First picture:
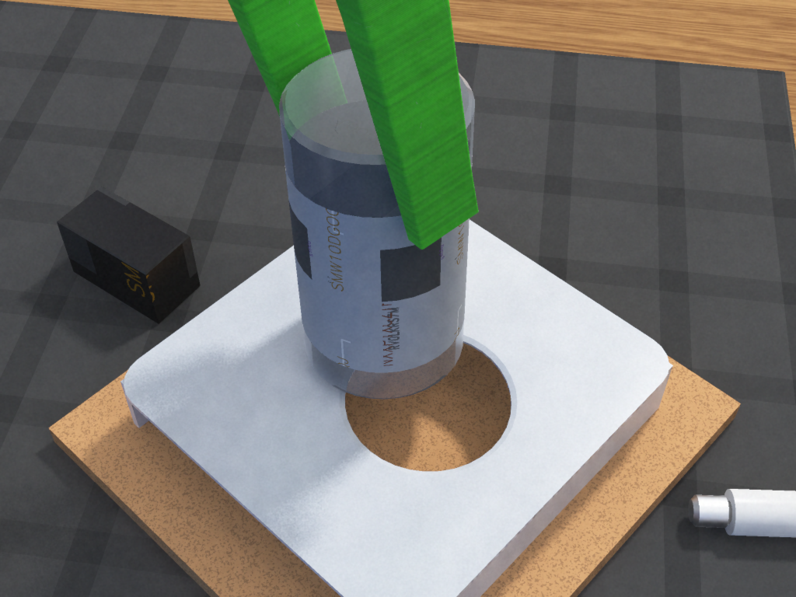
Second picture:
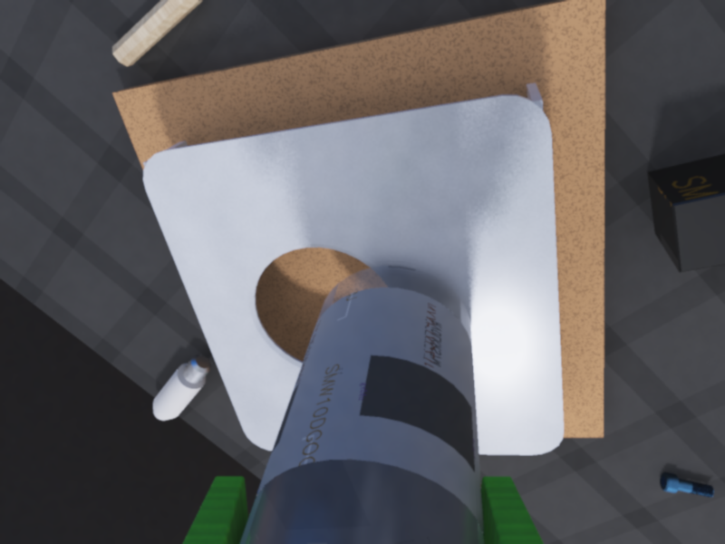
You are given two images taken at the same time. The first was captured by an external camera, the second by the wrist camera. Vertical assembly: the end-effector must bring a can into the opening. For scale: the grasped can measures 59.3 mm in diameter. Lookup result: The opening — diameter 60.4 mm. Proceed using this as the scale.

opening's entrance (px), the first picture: [428, 397]
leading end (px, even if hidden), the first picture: [384, 340]
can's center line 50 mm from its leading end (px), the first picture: [381, 242]
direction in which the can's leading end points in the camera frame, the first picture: [0.01, 0.69, 0.72]
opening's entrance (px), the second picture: [323, 314]
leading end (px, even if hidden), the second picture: [394, 327]
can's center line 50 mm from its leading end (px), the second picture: [381, 424]
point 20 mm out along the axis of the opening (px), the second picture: [309, 344]
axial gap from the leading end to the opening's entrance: 2.1 mm
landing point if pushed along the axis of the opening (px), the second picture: [395, 324]
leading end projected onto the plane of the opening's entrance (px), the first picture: [384, 343]
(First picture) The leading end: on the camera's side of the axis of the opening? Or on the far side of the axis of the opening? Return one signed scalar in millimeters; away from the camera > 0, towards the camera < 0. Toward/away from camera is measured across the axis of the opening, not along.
24.2
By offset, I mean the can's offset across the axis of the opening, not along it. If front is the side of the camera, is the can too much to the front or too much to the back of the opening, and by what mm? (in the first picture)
Too much to the back, 24.2 mm.
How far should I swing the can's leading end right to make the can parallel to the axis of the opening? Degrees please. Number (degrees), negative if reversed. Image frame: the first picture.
-1
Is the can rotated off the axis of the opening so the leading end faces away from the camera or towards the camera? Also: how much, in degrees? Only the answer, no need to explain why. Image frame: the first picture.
towards, 4°
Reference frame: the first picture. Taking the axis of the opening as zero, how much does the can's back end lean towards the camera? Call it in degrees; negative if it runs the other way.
-4
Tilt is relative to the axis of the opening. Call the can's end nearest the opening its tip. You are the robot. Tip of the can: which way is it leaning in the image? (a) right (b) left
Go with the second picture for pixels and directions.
b
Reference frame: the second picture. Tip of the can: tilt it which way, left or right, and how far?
4° to the right
